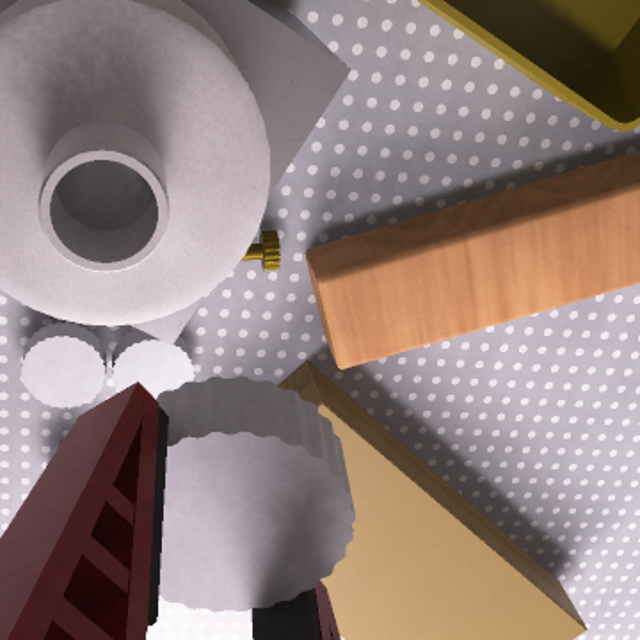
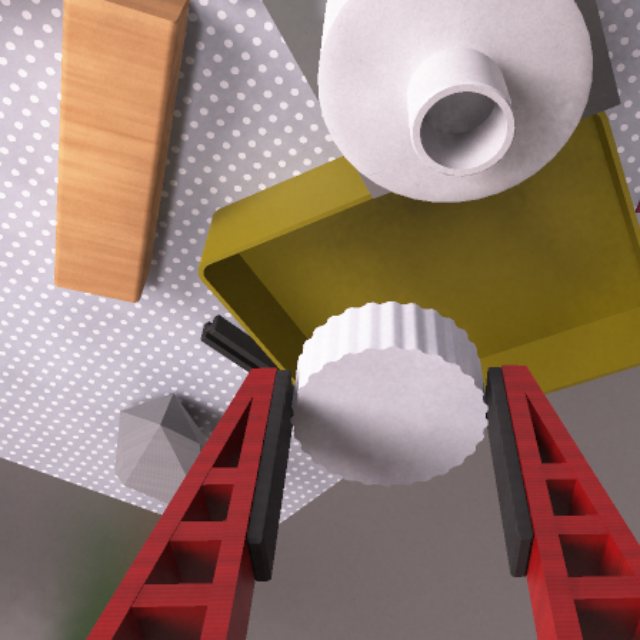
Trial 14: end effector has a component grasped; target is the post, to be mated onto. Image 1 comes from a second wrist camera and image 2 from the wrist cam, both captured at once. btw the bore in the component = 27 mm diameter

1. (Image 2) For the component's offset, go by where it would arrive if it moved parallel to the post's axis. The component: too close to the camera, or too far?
Too far

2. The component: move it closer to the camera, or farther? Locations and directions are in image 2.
Closer

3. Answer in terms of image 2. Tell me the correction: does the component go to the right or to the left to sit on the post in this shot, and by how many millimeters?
To the right, 20.4 millimeters

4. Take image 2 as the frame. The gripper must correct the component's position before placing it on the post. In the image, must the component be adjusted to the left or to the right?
To the right

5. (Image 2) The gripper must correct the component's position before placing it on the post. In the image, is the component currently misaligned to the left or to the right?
To the left

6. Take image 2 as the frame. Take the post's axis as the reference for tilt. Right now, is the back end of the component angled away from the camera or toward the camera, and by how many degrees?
Toward the camera, 6 degrees

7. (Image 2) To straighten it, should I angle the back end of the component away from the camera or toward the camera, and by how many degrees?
Away from the camera, 6 degrees

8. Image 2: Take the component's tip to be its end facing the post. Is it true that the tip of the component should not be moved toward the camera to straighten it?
No
